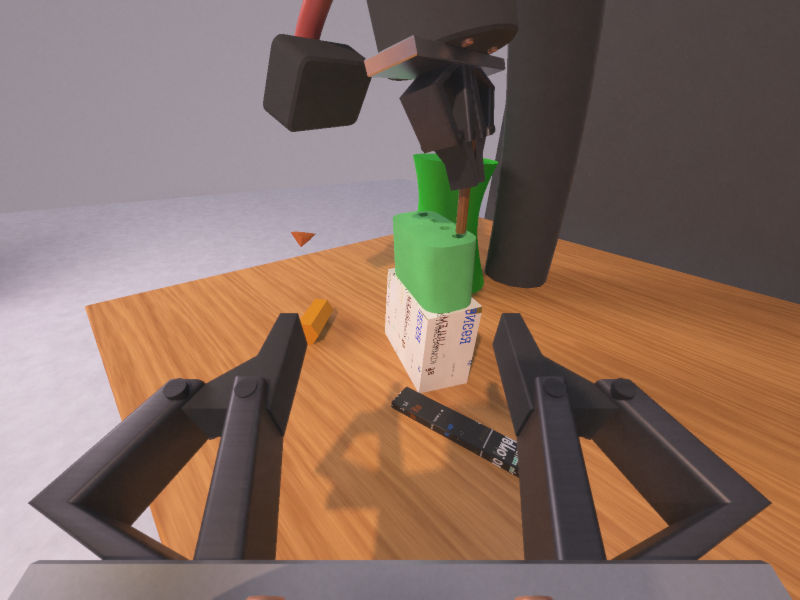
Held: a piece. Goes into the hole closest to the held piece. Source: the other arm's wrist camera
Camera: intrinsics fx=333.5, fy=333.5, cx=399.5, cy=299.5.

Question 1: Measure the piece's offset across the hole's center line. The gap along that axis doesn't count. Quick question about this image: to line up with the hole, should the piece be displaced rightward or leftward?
It should be displaced leftward.
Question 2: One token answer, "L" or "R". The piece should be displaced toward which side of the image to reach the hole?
L
